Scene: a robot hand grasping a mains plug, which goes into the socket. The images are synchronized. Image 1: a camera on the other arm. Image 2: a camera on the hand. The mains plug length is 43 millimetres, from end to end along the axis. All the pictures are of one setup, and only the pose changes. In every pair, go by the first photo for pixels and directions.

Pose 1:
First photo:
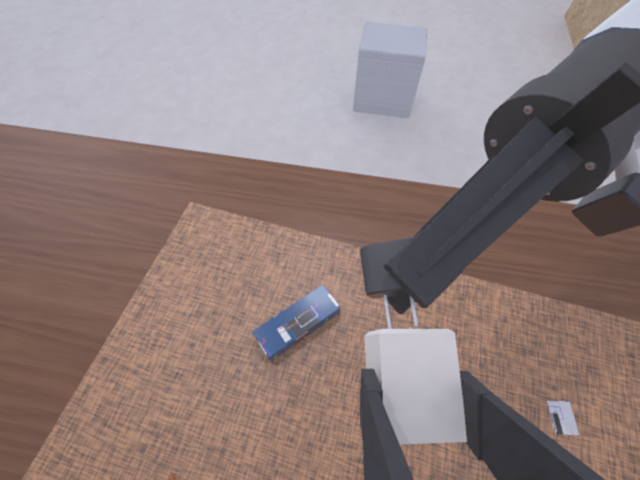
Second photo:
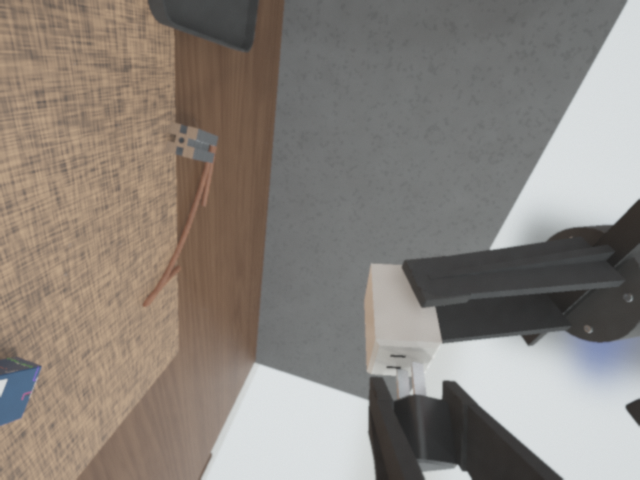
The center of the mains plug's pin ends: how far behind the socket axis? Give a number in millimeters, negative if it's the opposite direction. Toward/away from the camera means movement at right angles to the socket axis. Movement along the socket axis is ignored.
-7.4
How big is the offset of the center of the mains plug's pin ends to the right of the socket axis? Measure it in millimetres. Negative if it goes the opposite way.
0.0
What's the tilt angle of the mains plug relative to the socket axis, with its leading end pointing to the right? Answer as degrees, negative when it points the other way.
5
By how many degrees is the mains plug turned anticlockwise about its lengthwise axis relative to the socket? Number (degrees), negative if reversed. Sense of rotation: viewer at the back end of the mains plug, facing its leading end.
-23
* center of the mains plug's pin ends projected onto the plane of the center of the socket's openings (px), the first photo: (403, 330)

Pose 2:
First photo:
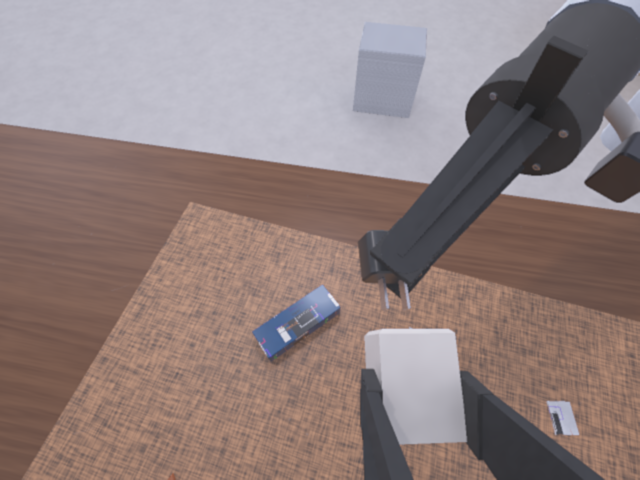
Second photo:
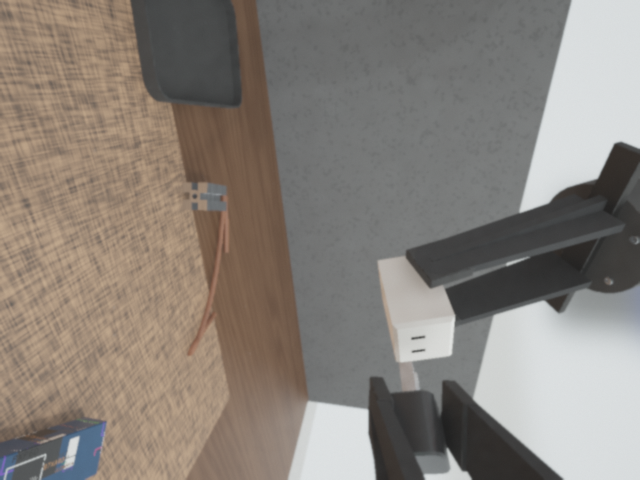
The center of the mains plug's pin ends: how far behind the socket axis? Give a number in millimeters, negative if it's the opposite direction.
7.3
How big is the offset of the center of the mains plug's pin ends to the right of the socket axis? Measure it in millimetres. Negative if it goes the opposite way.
-3.2
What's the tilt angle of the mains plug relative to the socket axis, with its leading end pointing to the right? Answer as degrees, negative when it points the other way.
4
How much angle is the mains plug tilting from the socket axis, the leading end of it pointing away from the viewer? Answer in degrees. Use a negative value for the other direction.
-4
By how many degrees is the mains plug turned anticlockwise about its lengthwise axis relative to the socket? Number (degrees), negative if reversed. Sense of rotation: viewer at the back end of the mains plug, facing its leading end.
10
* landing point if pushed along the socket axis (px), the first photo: (397, 331)

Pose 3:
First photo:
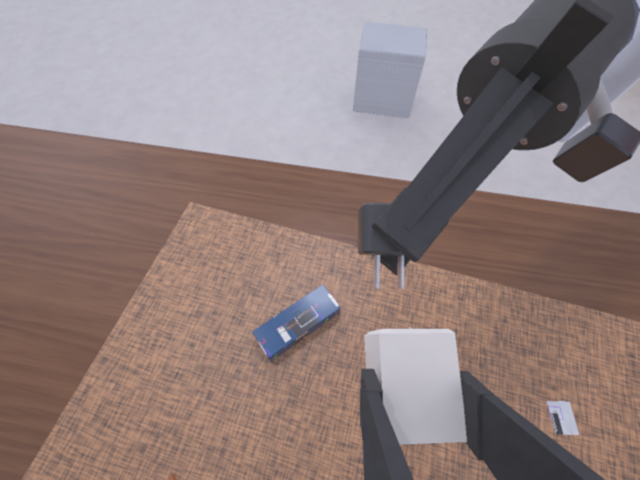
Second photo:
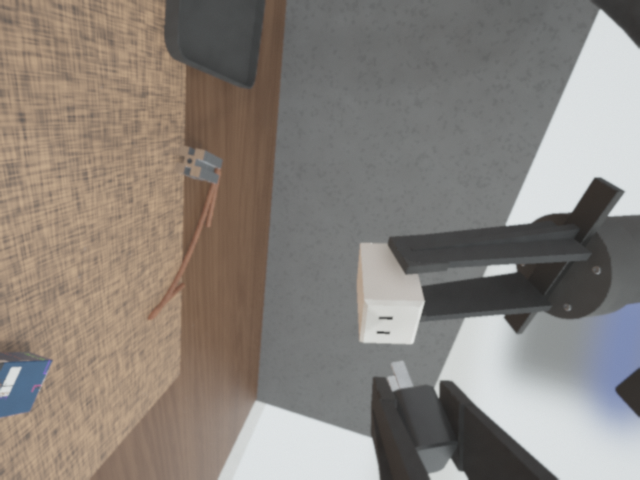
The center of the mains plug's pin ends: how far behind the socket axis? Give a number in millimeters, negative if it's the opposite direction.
-6.1
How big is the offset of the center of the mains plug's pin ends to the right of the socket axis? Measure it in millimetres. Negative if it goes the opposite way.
-6.0
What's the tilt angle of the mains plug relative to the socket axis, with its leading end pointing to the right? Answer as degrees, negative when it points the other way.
-4
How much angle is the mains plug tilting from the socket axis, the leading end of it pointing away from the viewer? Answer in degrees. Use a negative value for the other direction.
11
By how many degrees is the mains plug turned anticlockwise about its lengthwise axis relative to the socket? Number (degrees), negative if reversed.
-1
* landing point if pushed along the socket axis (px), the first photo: (391, 330)

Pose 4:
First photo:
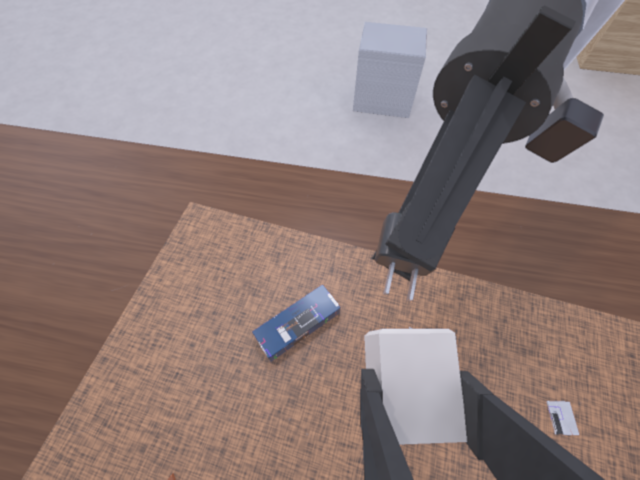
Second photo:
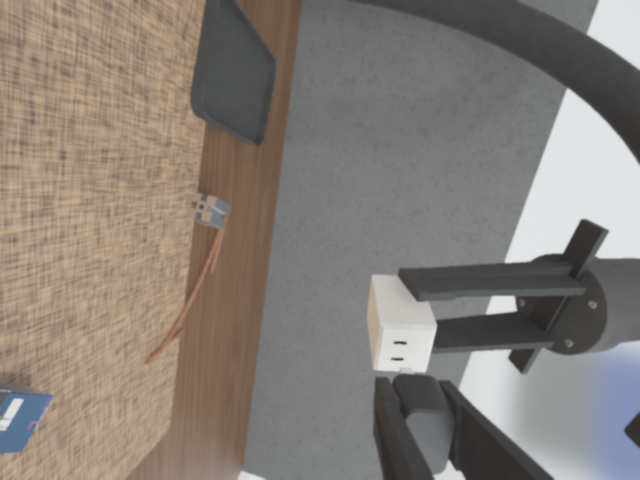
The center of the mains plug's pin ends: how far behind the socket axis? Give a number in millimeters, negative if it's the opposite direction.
-0.6
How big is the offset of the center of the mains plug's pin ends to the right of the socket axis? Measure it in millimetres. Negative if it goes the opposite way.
-1.9
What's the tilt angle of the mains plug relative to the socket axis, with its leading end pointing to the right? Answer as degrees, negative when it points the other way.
-15
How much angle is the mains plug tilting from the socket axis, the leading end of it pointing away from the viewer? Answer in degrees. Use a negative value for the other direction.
-5
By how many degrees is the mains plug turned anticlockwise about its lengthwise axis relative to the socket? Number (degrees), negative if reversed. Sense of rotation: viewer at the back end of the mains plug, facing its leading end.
-4
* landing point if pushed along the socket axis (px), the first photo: (400, 330)

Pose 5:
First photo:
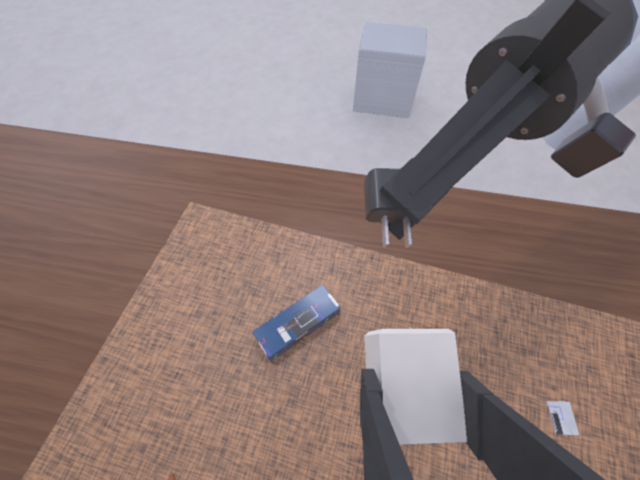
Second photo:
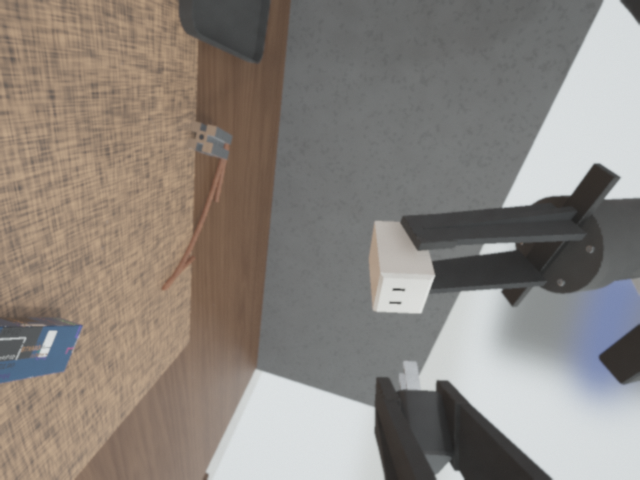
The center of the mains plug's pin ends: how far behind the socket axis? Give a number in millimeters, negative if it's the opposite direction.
0.0
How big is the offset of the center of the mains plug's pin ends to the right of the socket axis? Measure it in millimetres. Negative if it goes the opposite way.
0.0
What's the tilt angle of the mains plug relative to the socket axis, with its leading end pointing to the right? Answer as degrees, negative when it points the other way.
0
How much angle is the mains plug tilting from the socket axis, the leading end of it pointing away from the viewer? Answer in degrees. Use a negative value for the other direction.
0
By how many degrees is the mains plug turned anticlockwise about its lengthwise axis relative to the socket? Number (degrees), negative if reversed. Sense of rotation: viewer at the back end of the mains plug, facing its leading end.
0
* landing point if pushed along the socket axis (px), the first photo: (403, 330)
